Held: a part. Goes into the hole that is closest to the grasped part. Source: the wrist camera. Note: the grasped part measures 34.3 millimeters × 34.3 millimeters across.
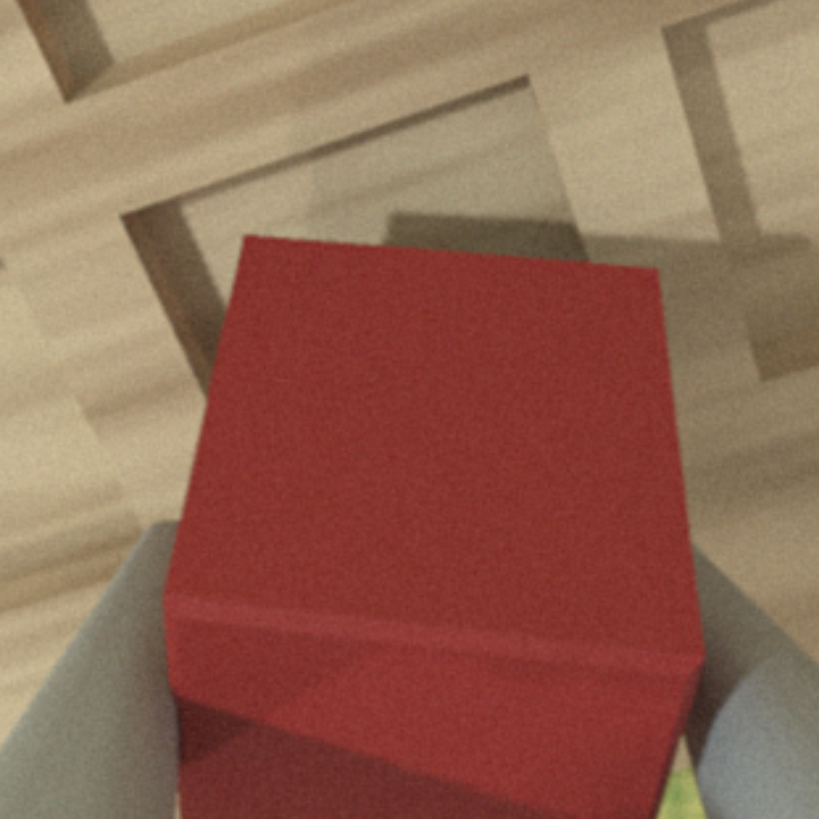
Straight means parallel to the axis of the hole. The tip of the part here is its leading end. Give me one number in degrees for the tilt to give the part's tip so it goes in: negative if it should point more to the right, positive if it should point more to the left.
+10°
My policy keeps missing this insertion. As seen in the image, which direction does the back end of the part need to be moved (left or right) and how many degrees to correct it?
Right, 10 degrees
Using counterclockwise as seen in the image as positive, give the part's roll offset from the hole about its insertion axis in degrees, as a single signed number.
-21
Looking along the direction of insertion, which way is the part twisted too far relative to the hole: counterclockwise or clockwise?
clockwise
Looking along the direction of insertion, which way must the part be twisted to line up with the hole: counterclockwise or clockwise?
counterclockwise
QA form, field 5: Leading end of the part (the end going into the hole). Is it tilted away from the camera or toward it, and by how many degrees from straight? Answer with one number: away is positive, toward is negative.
-10°
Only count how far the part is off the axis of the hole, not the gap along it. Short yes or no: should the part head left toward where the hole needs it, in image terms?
Yes
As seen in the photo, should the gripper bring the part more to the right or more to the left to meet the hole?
It should bring it more to the left.
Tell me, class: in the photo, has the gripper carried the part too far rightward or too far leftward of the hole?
It has carried it too far rightward.
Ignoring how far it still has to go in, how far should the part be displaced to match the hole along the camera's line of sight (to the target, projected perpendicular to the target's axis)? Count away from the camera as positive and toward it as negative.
-3.3 mm
